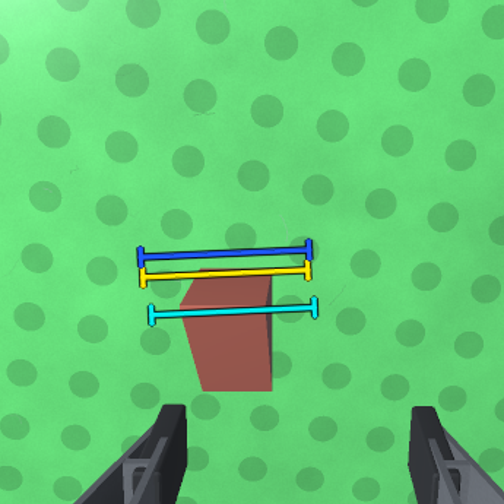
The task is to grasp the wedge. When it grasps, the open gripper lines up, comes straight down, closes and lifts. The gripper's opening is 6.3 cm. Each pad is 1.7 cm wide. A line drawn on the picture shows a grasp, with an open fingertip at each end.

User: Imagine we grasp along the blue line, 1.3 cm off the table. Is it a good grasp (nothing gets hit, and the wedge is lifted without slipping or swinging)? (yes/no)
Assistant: no
